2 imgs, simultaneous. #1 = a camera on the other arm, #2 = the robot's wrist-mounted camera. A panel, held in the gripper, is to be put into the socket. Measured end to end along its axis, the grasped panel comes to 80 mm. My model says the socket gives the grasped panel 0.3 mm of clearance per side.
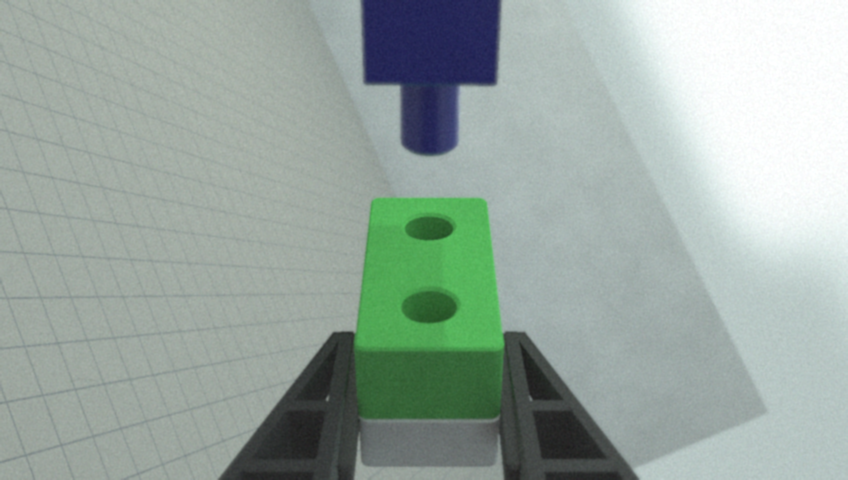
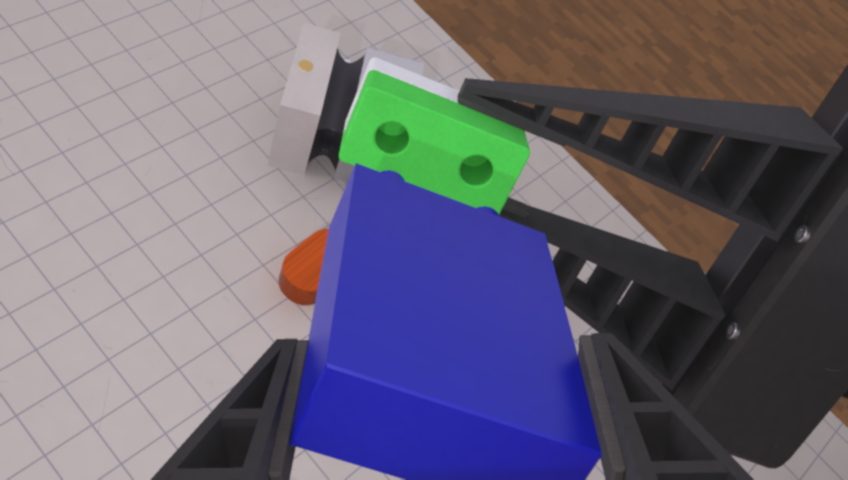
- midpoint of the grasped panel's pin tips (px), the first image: (429, 111)
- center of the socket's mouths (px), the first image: (429, 262)
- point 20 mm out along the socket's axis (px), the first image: (429, 152)
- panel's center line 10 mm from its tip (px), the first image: (430, 46)
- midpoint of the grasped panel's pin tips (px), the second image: (436, 203)
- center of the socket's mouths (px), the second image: (434, 155)
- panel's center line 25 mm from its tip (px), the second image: (438, 258)
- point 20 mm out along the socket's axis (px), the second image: (436, 190)
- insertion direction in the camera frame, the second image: [-0.01, -0.49, 0.87]
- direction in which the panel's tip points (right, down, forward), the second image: [-0.01, -0.48, 0.88]
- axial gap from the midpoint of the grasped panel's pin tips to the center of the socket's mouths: 0.027 m
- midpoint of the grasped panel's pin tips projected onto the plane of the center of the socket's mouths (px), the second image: (434, 155)
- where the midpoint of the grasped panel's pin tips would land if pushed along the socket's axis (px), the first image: (429, 262)
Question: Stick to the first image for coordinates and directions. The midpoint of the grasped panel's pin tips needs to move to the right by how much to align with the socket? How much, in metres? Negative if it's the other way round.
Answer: 0.000
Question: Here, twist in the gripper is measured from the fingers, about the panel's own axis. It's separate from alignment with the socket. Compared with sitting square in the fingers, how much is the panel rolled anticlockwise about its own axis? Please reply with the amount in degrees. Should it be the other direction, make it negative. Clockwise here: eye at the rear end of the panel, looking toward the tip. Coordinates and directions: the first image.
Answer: -24
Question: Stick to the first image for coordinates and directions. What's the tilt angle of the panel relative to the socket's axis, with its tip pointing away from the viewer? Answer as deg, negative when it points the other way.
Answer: 0
